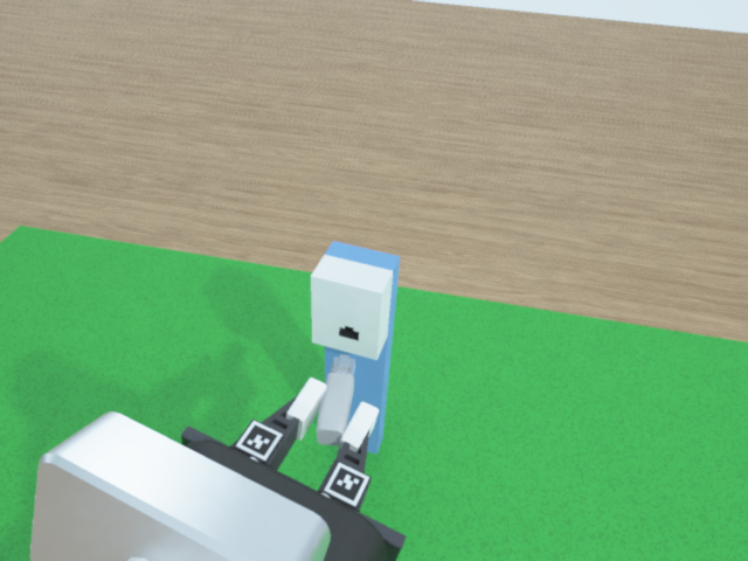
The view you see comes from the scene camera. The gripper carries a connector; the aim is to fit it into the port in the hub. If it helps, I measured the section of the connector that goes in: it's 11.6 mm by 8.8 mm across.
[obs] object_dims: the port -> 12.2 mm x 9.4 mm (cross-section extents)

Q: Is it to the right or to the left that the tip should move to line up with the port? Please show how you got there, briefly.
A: Tip at (344,362), port at (349,334)
Gap along the axis ≈ 22.2 mm
Pushed straight in, it lands at (358,335)
Its miss has a component of 8.5 px to the right
Scale that way ≈ 1.73 px/mm
Offset = 8.5 / 1.73 = 4.9 mm
So: Left

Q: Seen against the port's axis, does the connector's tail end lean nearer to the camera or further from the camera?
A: Nearer

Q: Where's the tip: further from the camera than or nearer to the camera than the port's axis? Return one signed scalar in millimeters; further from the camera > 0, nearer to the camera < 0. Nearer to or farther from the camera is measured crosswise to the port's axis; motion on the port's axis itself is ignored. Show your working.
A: Tip at (344,362), port at (349,334)
Gap along the axis ≈ 22.2 mm
Pushed straight in, it lands at (358,335)
Its miss has a component of 3.0 px nearer to the camera
Scale that way ≈ 1.17 px/mm
Offset = 3.0 / 1.17 = 2.6 mm
So: -2.6
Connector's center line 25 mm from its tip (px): (338,394)
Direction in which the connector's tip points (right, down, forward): [0.11, -0.55, 0.83]
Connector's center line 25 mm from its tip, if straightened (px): (328,395)
